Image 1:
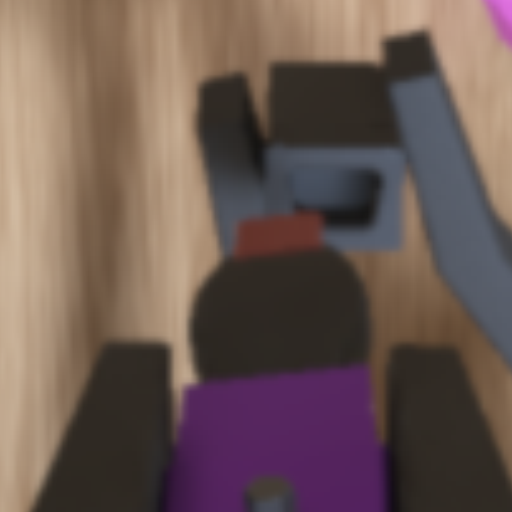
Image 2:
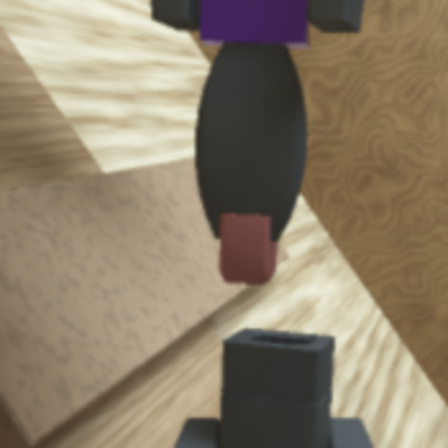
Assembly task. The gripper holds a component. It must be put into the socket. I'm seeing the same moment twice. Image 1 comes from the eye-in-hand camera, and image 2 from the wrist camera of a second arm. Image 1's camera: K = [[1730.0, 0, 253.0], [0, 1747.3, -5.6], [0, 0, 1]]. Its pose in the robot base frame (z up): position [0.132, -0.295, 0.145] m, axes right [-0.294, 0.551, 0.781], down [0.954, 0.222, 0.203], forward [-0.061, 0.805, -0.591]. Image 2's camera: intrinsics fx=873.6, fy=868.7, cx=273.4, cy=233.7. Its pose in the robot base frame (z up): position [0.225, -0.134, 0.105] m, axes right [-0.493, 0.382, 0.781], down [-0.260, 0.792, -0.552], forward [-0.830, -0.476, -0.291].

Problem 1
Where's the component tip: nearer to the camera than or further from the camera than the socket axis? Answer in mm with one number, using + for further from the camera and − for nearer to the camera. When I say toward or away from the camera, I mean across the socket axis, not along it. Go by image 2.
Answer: 0.6

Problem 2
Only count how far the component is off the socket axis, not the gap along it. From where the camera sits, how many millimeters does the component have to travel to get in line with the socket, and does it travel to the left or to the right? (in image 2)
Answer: 4.3 mm, to the right

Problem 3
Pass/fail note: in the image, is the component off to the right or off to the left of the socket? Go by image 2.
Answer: Off to the left

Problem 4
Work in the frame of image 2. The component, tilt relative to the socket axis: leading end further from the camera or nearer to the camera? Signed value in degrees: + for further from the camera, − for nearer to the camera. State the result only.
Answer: 0

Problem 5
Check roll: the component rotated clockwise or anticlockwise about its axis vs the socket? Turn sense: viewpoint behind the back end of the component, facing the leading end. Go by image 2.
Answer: Anticlockwise

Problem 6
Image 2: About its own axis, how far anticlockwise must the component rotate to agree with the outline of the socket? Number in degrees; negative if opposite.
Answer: -7
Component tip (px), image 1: (281, 235)
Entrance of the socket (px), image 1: (334, 199)
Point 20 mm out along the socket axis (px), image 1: (341, 304)
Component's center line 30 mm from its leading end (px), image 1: (279, 424)
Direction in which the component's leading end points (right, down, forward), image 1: [0.02, -0.26, 0.97]
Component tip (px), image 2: (245, 282)
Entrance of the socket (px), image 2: (280, 338)
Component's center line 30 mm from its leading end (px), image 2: (256, 19)
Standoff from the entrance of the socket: 6.3 mm
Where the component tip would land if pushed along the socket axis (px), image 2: (243, 335)
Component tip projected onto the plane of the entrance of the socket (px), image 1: (281, 205)
